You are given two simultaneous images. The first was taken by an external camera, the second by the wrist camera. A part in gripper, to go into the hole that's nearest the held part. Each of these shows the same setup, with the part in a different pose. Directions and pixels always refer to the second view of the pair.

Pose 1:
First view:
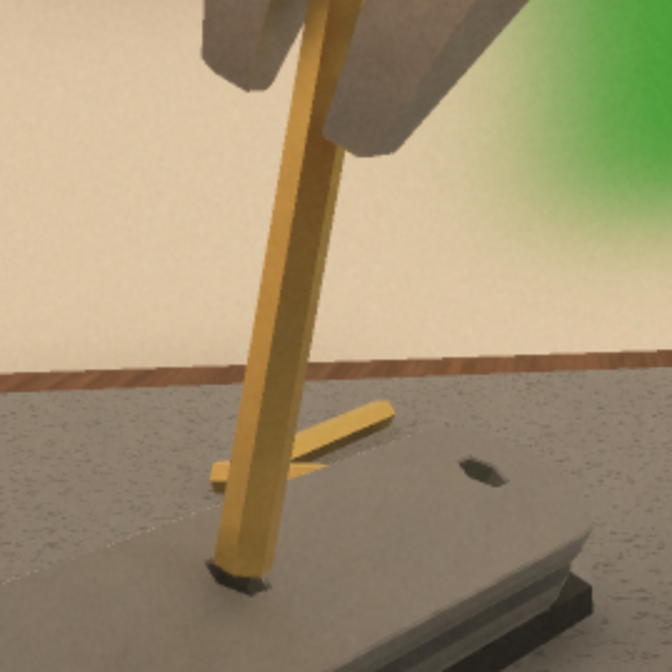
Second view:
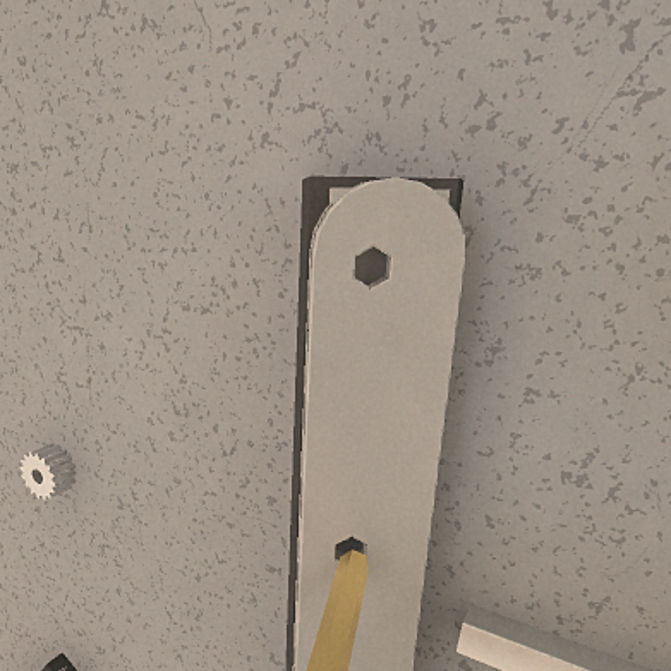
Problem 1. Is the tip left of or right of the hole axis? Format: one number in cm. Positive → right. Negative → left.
0.05
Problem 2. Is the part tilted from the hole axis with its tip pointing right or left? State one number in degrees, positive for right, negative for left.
14

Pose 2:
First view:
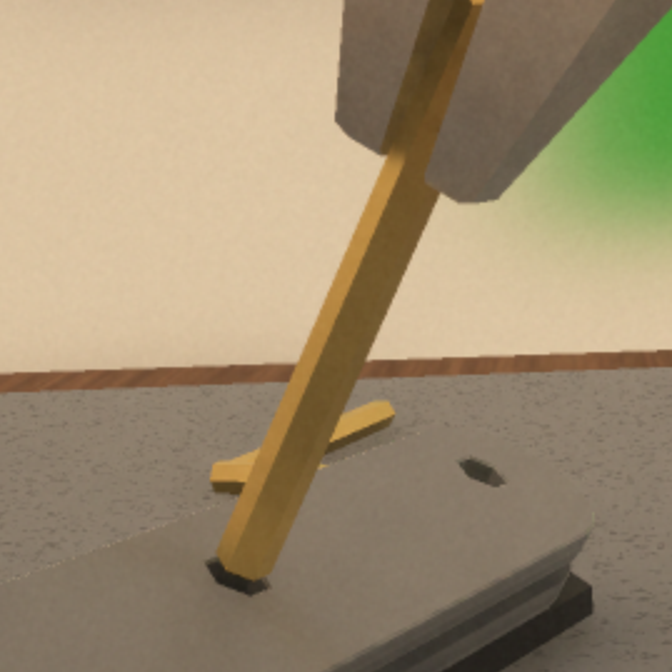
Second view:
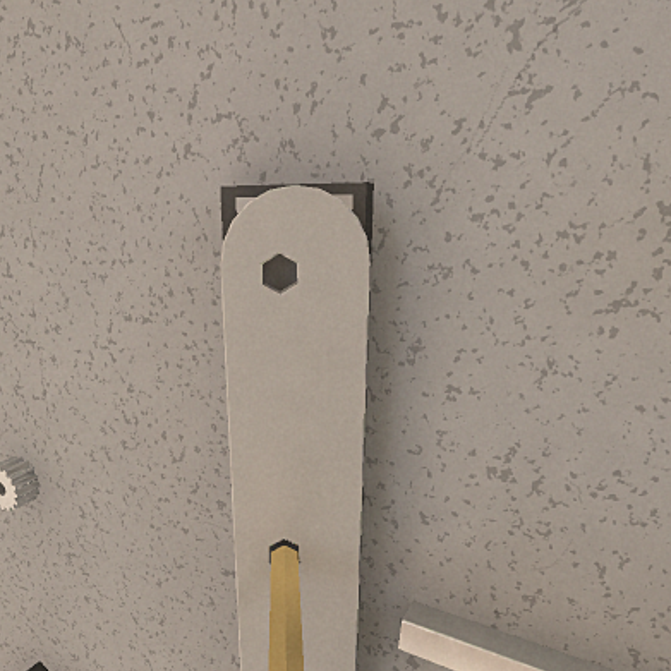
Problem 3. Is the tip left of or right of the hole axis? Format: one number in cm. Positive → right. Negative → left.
0.00
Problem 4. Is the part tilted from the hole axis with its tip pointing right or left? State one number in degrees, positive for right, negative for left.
0

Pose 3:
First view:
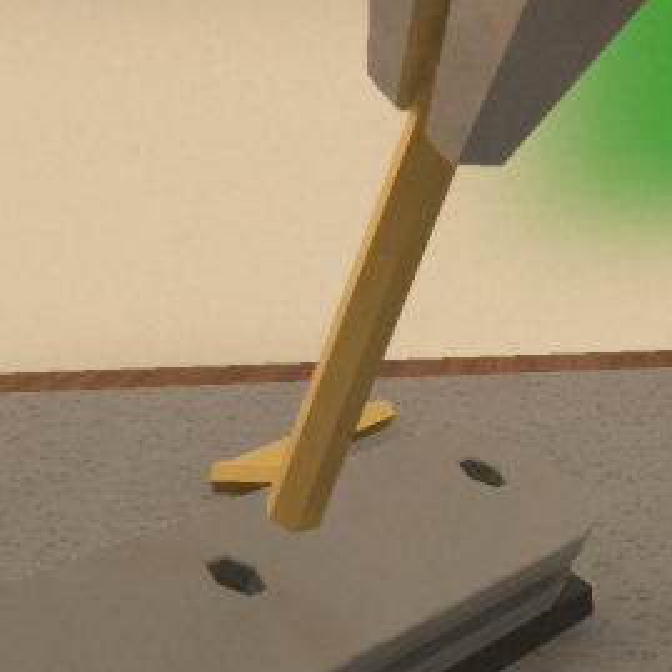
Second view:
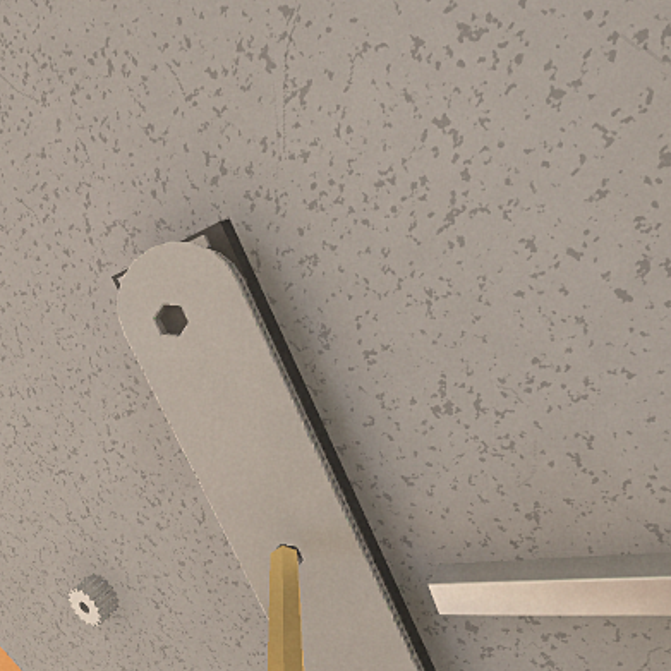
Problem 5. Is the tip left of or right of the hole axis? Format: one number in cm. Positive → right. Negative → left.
-0.08
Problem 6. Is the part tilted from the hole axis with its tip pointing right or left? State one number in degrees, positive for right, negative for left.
-5

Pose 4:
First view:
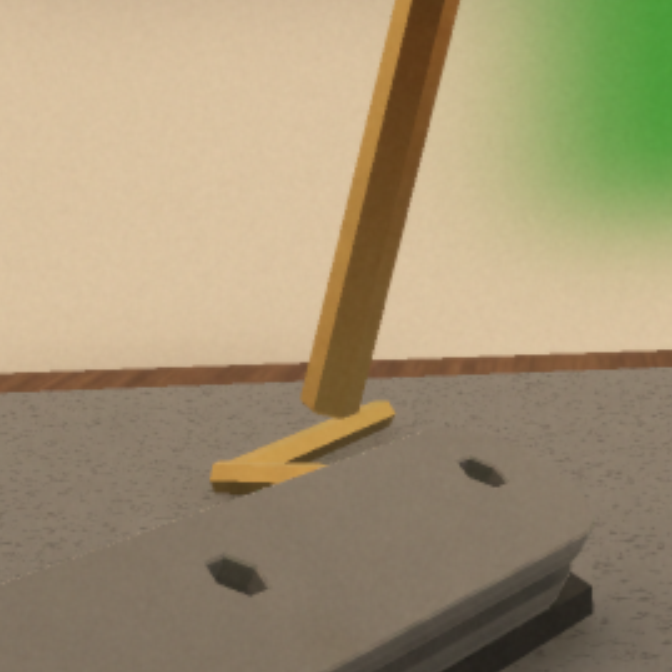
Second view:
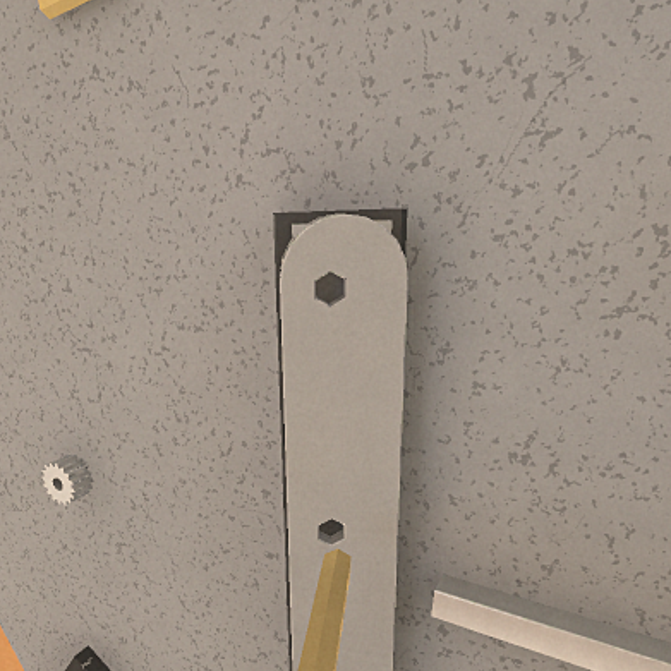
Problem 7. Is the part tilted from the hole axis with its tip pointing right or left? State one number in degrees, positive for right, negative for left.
11

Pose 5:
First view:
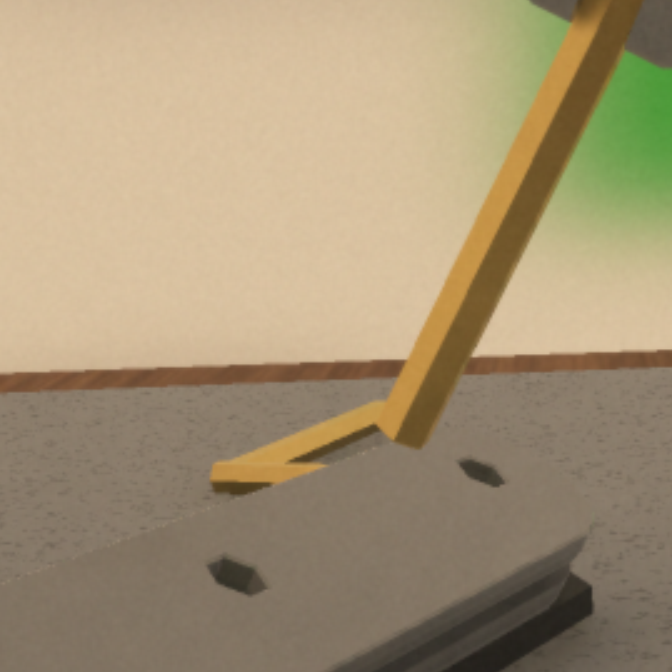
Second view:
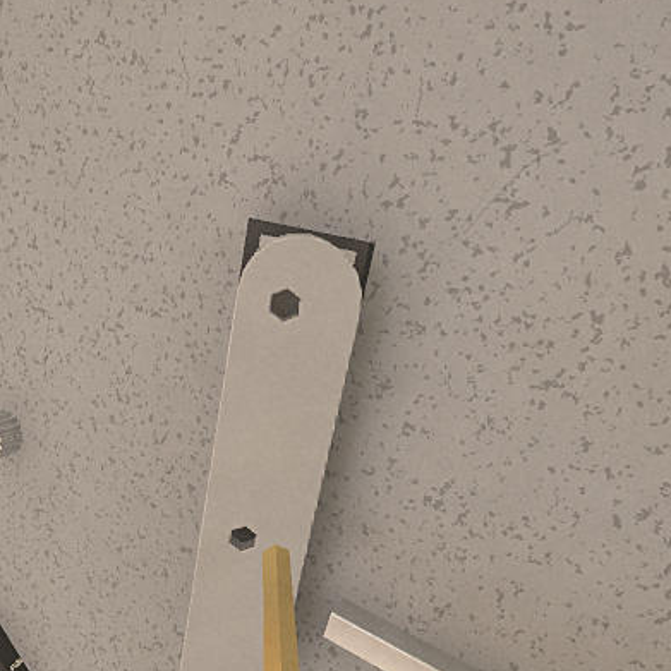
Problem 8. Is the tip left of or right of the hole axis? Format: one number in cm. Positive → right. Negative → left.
0.91
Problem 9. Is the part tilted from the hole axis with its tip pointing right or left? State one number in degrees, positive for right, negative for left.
-2

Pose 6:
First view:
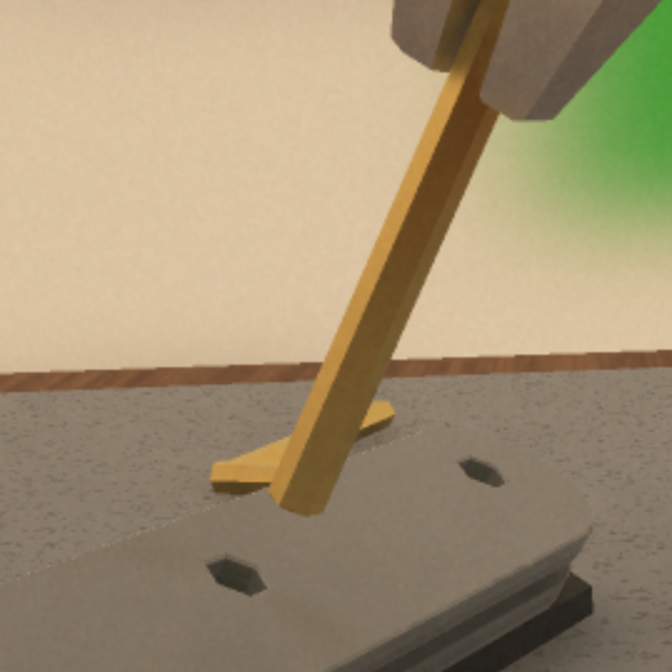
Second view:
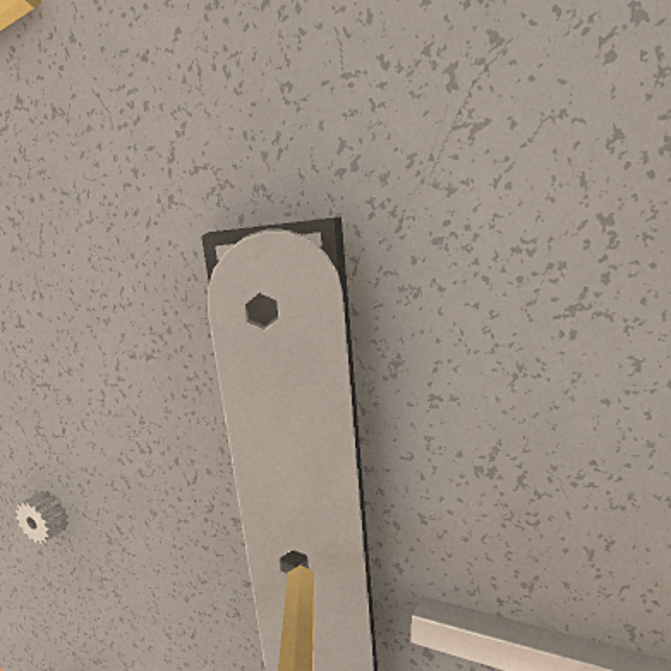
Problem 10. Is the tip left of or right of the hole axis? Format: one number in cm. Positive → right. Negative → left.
0.16
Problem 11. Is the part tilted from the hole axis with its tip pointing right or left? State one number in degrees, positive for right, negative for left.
3
